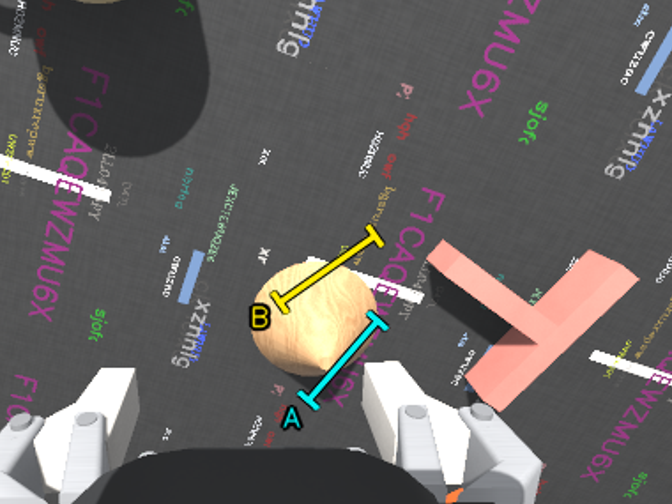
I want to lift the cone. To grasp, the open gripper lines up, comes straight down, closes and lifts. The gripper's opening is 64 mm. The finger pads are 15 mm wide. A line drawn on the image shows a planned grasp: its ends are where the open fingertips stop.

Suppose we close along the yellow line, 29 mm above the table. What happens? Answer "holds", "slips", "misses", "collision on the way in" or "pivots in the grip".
misses
